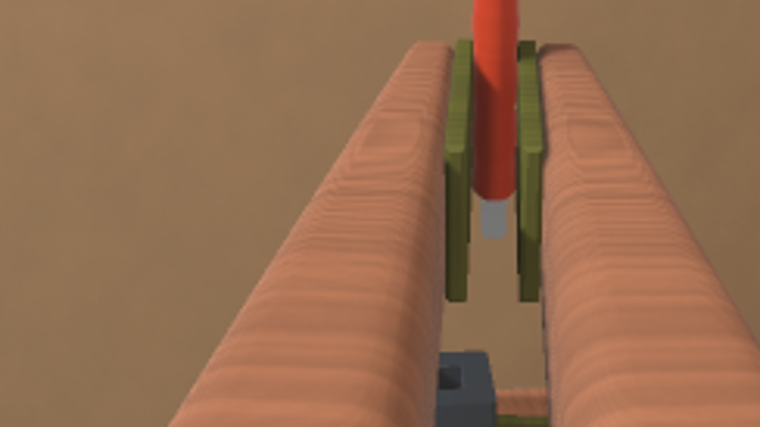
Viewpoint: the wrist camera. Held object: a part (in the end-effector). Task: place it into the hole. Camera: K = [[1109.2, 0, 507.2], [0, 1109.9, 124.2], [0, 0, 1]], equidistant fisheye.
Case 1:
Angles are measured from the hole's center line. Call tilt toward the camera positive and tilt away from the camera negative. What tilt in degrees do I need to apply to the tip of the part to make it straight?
+6°
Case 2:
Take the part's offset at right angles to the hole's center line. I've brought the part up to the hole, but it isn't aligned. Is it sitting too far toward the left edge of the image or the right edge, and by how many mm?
The right edge, 5 mm
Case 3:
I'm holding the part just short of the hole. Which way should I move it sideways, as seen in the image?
Left.
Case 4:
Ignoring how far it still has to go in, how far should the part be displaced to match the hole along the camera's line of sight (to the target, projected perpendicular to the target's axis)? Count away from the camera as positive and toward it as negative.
-3 mm
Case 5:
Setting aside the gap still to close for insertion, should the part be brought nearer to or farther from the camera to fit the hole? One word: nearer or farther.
nearer
